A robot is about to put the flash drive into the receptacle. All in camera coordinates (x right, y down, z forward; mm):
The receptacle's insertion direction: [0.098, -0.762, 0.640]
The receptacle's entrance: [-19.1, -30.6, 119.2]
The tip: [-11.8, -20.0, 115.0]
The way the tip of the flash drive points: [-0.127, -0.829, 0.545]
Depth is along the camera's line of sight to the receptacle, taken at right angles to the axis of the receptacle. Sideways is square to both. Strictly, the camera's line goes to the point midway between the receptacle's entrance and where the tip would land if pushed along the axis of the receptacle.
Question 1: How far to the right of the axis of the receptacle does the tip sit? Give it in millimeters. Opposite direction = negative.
9.0

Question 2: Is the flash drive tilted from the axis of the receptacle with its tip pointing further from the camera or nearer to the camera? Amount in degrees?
2° nearer

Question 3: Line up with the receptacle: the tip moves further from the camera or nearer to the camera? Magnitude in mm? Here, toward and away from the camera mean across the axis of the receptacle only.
0.8 mm nearer

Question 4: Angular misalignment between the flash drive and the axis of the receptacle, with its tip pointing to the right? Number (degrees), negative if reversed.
-14
